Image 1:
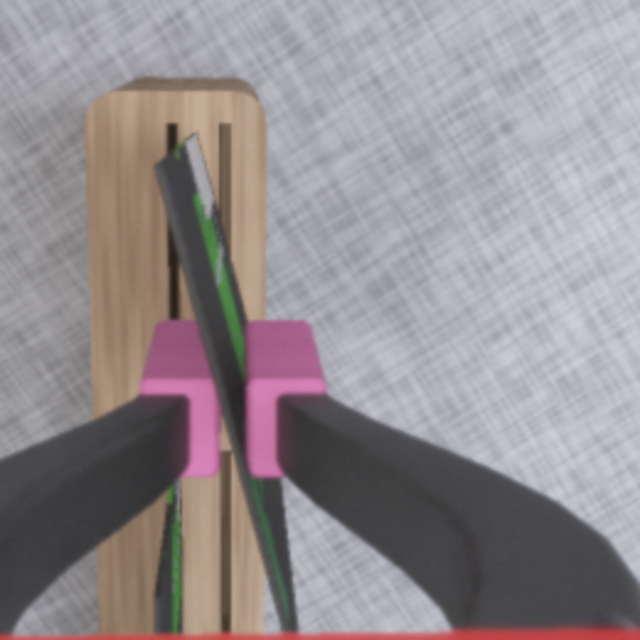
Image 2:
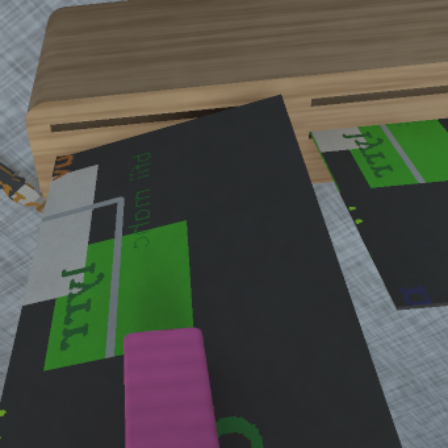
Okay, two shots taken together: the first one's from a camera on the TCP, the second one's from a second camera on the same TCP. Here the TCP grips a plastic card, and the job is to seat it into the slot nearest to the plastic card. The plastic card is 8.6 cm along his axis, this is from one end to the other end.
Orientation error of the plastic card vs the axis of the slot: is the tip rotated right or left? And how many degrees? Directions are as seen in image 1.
0°
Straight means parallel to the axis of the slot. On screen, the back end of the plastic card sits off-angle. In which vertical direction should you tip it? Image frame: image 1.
Down
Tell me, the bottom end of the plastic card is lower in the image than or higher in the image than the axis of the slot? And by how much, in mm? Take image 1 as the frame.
Higher, 0.5 mm
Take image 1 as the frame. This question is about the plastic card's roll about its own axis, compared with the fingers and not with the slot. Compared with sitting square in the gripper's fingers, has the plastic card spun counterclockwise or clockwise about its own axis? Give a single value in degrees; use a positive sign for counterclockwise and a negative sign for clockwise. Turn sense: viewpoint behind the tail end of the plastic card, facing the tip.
15
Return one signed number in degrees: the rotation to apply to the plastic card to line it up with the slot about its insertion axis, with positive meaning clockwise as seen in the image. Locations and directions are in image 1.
15
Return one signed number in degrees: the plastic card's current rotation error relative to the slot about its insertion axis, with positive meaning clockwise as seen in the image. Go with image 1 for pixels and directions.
-15
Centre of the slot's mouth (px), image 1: [225, 273]
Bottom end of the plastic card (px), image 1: [234, 279]
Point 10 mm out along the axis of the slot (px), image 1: [225, 286]
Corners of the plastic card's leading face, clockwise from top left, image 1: [194, 140], [199, 139], [272, 412], [268, 414]
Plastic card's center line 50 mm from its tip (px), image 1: [233, 346]
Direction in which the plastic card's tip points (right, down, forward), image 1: [-0.02, -0.14, 0.99]
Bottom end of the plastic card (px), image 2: [164, 128]
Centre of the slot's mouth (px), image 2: [165, 117]
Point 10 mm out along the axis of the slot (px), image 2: [168, 141]
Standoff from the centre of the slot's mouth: 7.1 mm
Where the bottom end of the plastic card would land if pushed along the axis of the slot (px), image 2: [162, 111]
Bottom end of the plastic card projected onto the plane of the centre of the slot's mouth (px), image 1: [234, 270]
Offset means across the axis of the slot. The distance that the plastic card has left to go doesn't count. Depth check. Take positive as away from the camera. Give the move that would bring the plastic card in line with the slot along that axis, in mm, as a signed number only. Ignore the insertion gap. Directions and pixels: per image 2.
+1.7
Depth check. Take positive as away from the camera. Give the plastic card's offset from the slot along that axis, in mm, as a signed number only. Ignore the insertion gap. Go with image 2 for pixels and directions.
-1.7
